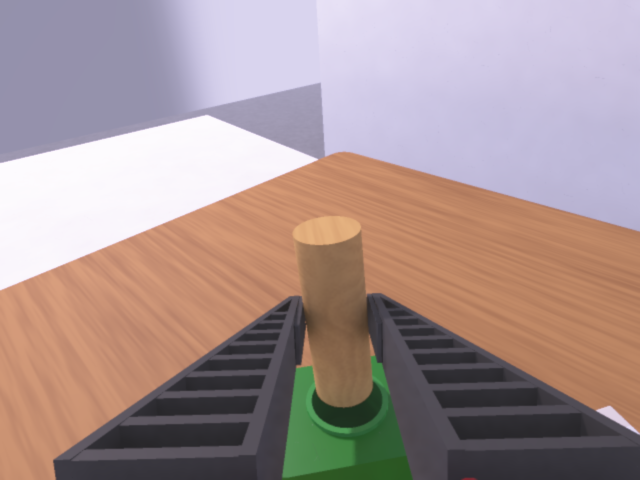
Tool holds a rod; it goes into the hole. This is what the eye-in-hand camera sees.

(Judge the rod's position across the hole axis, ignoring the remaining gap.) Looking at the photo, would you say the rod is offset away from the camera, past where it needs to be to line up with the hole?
Yes
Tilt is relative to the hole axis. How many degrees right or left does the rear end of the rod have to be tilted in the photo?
2.1° right.
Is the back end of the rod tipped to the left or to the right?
left
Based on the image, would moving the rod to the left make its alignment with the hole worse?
Yes
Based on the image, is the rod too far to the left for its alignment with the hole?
Yes
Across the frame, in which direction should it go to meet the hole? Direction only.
right
